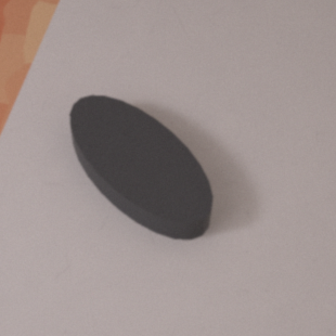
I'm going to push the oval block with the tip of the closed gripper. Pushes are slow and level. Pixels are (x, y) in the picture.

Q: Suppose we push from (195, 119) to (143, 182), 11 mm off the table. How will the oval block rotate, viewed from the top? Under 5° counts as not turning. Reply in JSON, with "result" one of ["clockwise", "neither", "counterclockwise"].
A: {"result": "clockwise"}
